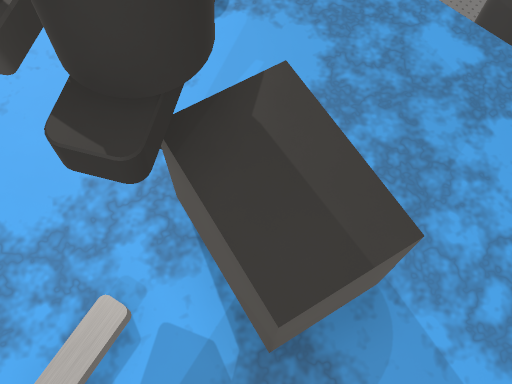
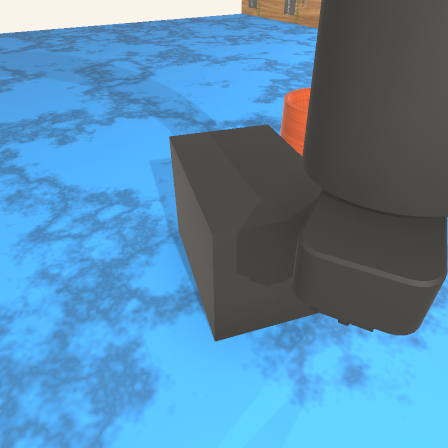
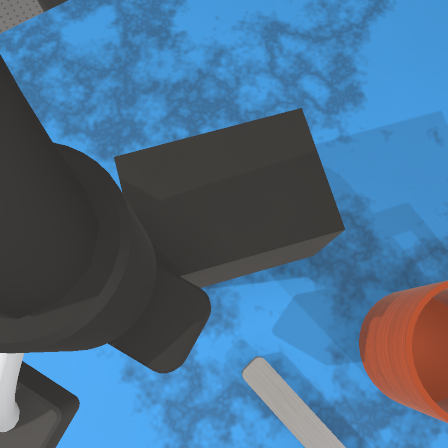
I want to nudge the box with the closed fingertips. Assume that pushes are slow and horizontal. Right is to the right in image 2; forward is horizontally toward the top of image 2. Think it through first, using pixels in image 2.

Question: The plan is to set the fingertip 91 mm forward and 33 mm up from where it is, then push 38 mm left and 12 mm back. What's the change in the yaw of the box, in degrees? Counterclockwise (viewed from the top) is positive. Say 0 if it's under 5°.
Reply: Center of mass: (244, 221)
Path: (320, 194) to (272, 203)
The line of the push goes through the center of mass.
That leaves almost no lever to turn it.
Answer: 0
